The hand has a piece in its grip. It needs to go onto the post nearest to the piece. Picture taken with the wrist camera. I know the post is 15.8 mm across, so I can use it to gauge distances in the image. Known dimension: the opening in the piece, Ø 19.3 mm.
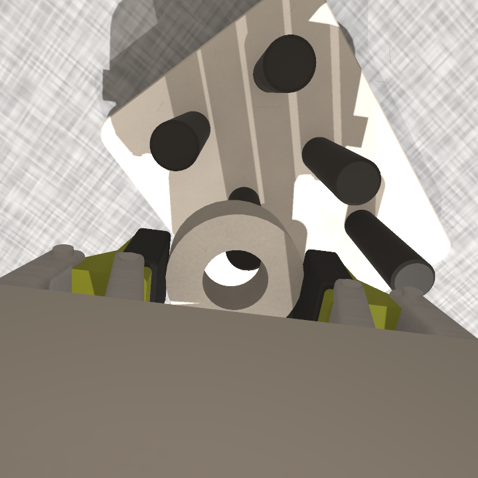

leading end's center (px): [231, 259]
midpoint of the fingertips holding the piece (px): [233, 275]
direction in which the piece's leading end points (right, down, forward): [-0.07, -0.36, 0.93]
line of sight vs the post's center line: 21°
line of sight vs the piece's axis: 23°
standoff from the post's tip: 7.4 mm
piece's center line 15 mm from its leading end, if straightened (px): [231, 279]
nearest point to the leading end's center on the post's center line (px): [249, 259]
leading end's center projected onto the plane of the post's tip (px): [231, 251]
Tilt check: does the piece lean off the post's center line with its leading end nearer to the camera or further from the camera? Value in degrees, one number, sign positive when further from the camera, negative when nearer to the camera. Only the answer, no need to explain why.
0
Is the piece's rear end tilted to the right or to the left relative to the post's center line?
right
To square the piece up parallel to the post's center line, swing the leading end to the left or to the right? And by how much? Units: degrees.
right, 4°
